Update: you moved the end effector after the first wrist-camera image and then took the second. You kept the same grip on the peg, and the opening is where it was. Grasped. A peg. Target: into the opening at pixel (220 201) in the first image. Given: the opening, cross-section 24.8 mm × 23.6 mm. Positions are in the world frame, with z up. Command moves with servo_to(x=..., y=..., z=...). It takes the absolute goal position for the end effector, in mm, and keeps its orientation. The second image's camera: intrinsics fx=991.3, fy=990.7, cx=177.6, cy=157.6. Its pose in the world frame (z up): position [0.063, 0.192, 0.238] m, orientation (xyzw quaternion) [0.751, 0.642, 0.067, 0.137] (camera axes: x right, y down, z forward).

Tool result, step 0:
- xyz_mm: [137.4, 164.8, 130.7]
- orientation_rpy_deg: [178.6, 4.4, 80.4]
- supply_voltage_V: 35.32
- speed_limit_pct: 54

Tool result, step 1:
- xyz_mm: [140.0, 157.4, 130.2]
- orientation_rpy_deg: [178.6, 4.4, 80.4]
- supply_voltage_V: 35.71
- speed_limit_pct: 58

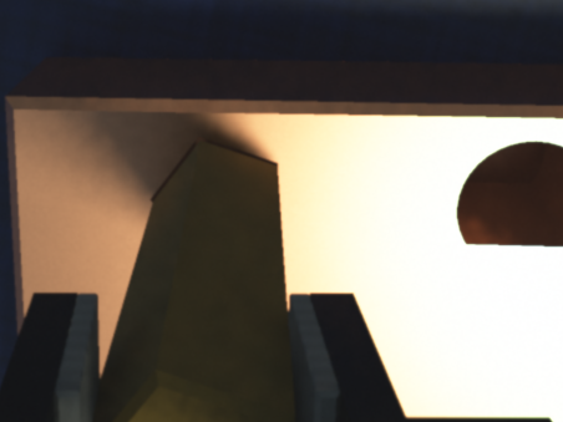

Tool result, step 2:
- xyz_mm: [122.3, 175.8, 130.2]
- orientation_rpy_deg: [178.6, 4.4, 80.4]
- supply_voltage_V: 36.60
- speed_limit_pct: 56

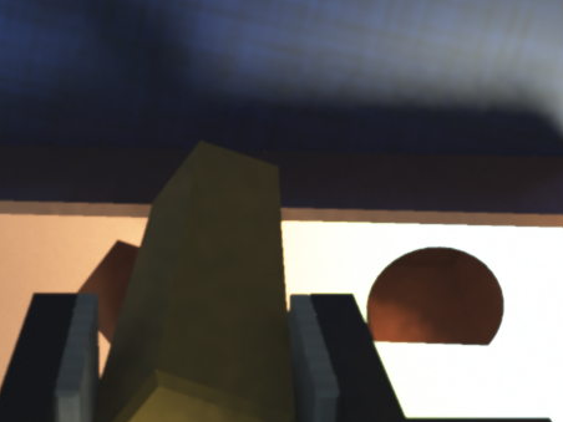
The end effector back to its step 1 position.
servo_to(x=140.0, y=157.4, z=130.2)
